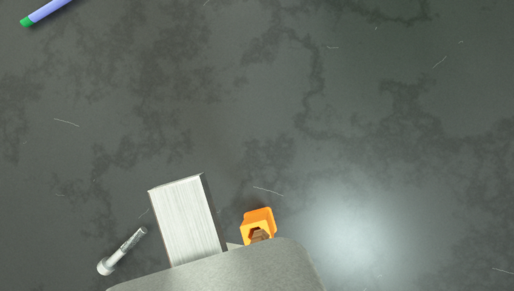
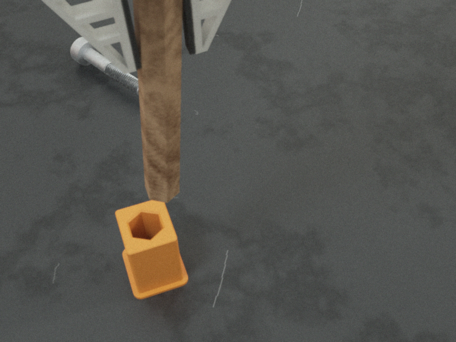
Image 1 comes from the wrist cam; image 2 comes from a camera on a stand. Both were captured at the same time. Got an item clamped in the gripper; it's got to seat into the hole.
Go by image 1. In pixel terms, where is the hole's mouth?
(256, 235)
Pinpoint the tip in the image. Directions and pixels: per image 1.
(260, 237)
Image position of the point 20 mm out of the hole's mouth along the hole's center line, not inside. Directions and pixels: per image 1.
(253, 245)
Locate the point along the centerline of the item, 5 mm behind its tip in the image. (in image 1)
(260, 239)
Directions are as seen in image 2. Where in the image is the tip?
(162, 189)
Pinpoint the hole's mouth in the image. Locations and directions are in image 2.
(145, 224)
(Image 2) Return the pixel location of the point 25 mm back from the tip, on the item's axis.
(160, 142)
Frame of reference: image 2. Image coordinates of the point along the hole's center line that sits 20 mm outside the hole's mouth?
(138, 193)
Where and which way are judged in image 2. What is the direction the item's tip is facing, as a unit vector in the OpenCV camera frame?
[-0.08, 0.62, 0.78]
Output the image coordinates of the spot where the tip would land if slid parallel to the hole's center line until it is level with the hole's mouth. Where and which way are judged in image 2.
(170, 236)
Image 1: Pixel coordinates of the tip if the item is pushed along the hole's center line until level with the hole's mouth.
(264, 223)
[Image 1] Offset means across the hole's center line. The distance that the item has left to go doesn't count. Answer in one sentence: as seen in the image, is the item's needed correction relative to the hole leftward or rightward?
Its needed correction is leftward.
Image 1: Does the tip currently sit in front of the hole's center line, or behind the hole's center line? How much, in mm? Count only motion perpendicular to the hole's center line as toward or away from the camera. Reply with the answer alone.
11 mm in front
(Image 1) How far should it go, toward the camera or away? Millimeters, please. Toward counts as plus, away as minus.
-11 mm
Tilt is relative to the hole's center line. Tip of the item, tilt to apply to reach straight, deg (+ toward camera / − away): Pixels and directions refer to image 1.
5.3°
